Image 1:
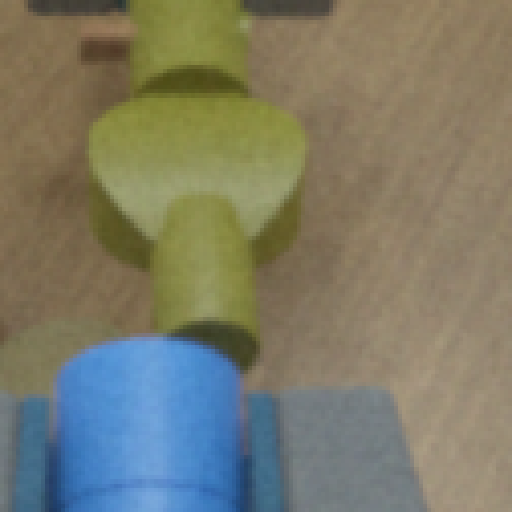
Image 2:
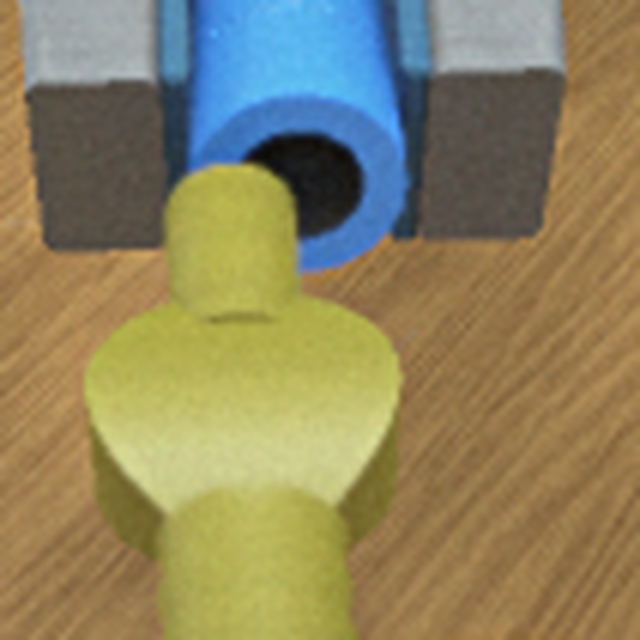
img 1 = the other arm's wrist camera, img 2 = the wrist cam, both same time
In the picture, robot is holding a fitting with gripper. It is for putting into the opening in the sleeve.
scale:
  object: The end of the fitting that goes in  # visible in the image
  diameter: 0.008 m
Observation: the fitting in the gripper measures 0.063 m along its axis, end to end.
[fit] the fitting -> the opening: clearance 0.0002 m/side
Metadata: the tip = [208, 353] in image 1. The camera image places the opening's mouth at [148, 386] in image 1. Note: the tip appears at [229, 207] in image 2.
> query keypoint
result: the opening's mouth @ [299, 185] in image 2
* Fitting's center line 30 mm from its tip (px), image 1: [189, 77]
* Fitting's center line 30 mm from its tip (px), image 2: [256, 611]
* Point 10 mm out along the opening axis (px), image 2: [307, 283]
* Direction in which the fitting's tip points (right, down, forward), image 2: [-0.05, -0.63, 0.78]
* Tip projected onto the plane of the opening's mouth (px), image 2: [228, 184]
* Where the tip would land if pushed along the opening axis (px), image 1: [209, 383]
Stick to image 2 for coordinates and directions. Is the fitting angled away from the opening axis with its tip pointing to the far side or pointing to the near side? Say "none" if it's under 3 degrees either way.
Near side
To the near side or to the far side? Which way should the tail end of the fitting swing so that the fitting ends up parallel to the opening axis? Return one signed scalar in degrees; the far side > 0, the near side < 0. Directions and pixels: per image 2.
-10
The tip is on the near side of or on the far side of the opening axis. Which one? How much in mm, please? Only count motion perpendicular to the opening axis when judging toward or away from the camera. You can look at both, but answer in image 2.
Near side, 0.4 mm
